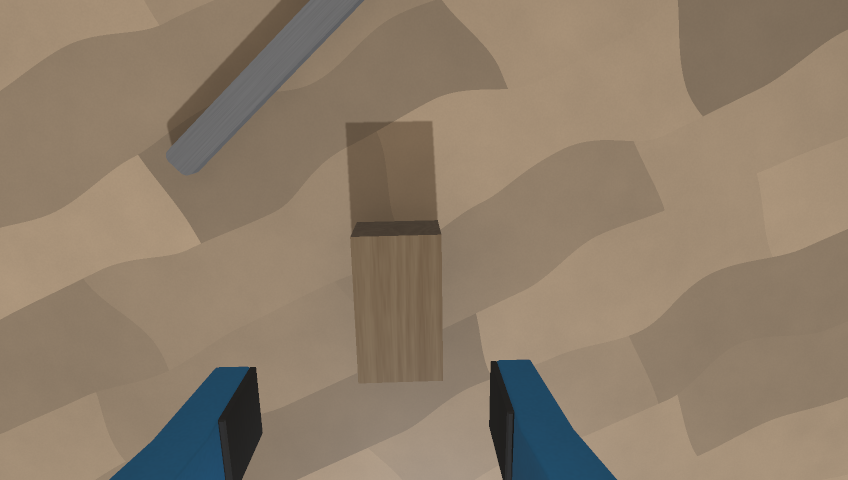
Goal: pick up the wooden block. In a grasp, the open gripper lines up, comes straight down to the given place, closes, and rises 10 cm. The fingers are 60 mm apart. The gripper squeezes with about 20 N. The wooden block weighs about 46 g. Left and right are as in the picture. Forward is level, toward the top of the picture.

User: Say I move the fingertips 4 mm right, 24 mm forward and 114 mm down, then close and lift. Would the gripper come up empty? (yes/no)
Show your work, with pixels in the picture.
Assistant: Open fingertips: (333, 219) and (462, 217)
Their height above the table: 6 mm
Way in: clear.
The fingers overlap it by 24 mm from their tips.
Width at the pads: 38 mm
Once gripped, the pads press on it head-on.
Weight: about 46 g
Center of mass: (399, 299), 33 mm horizontally from the middle of where it's gripped
The pads can hold that.
Answer: no

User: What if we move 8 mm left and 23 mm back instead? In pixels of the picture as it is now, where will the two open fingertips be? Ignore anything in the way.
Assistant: (238, 477) and (459, 470)

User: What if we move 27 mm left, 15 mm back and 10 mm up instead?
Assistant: (141, 478) and (385, 470)
